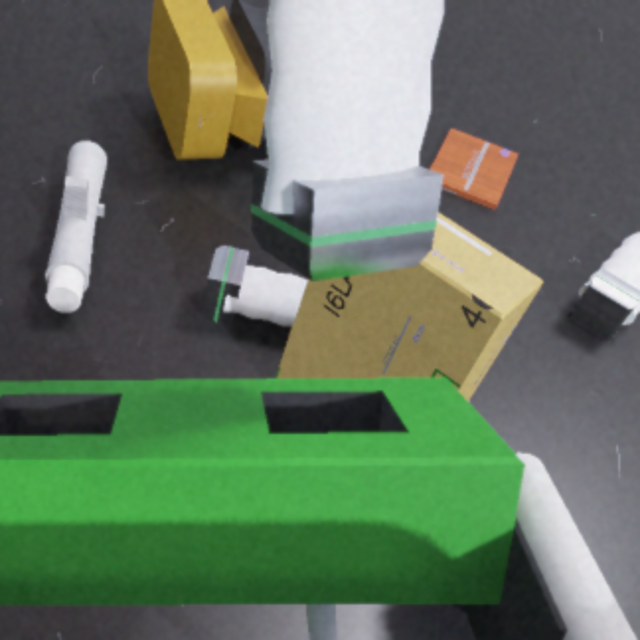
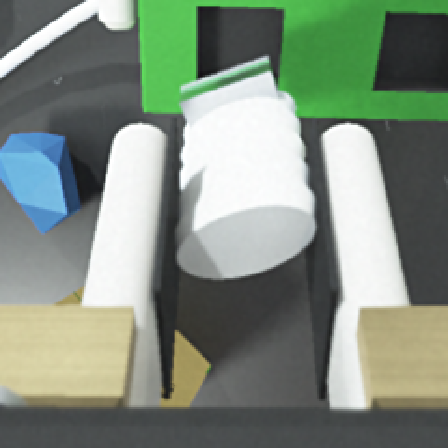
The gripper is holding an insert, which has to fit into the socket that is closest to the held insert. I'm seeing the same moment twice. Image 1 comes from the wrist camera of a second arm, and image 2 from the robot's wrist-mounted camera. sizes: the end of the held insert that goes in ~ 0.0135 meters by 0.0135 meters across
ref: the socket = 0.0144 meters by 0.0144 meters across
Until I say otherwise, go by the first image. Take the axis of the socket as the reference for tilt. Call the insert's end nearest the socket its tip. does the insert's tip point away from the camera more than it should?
yes
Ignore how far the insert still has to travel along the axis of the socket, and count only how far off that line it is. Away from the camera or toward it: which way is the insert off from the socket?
away
